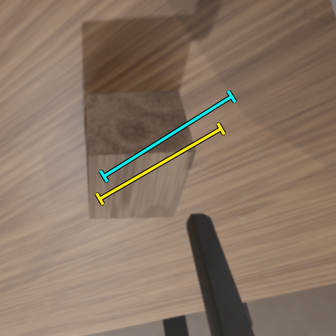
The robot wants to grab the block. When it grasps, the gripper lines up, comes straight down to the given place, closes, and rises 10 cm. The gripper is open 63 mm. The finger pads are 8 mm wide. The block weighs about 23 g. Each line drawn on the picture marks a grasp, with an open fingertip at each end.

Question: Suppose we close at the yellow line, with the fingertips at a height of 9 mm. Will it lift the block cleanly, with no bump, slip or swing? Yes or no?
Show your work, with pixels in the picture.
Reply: Open fingertips: (99, 198) and (221, 128)
Way in: clear.
The fingers overlap it by 19 mm from their tips.
They meet a corner or a slope.
That's too steep for friction to hold.
Answer: No
